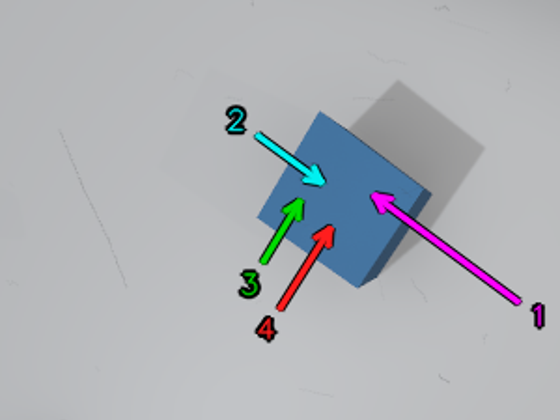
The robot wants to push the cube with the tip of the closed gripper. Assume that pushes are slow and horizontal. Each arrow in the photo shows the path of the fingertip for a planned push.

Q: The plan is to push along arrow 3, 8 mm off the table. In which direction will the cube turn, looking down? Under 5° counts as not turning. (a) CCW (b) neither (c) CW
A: c
